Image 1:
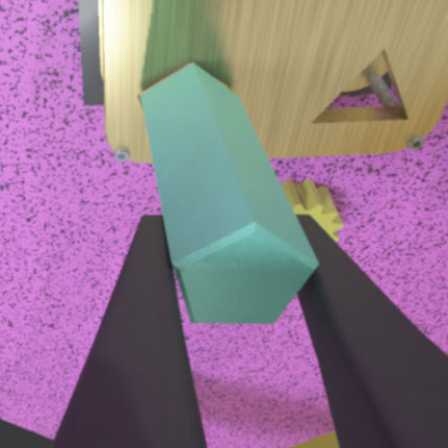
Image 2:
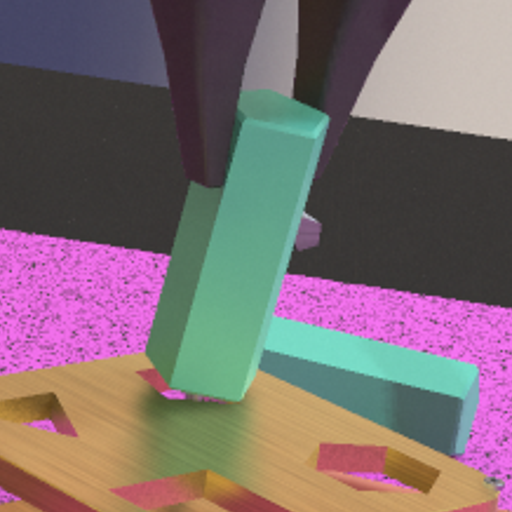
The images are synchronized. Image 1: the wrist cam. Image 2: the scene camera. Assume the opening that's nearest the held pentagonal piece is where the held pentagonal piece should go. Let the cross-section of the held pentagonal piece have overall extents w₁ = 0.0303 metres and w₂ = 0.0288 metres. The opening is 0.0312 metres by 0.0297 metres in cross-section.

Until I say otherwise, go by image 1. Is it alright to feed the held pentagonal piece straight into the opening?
No. Swing the held pentagonal piece's rear end 2 degrees to the left and 9 degrees away from the viewer, pivoting on its leading end. Roll it 3 degrees anticlockwise, as seen from its rear end. Shift the held pentagonal piece 1.2 mm away from the viewer. Then push it straight in.
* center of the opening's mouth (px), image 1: [185, 106]
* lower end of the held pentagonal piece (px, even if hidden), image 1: [186, 107]
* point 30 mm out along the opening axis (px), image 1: [200, 171]
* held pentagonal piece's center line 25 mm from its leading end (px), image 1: [200, 150]
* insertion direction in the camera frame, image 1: [-0.02, -0.67, 0.74]
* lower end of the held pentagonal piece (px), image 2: [200, 376]
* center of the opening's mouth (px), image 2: [195, 383]
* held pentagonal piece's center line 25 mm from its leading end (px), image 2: [224, 291]
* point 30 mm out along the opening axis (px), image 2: [211, 274]
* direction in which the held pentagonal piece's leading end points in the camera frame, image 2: [-0.23, 0.91, 0.33]
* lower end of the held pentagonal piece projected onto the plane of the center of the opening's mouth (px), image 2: [198, 384]
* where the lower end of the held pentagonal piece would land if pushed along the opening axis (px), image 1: [185, 103]
